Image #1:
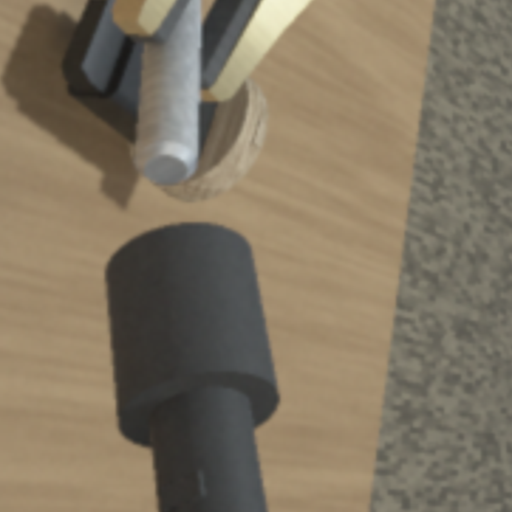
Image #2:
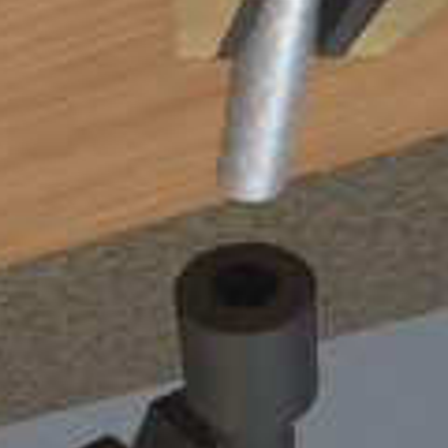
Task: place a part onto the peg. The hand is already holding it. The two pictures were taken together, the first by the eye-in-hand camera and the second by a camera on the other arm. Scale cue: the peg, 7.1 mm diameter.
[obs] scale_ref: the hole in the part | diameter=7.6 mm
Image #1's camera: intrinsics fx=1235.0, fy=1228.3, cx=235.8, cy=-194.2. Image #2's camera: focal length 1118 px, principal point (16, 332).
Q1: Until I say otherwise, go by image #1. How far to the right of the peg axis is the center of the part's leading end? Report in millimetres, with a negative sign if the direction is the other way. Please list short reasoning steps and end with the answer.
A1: Leading end at (178, 262), peg at (165, 169)
Gap along the axis ≈ 12.4 mm
Pushed straight on, it lands at (182, 169)
Its miss has a component of 16.9 px to the right
Scale that way ≈ 8.89 px/mm
Offset = 16.9 / 8.89 = 1.9 mm
So: 1.9
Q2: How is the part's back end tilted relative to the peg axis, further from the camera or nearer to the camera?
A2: further
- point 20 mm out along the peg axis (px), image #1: (157, 328)
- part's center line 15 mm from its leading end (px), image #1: (198, 405)
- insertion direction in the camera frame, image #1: [-0.01, -0.54, 0.84]
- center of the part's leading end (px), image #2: (244, 285)
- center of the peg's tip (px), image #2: (248, 186)
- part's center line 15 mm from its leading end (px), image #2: (250, 381)
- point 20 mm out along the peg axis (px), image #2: (222, 324)
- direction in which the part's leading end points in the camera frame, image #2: [-0.18, -0.73, -0.66]
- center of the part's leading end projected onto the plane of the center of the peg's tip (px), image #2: (261, 195)
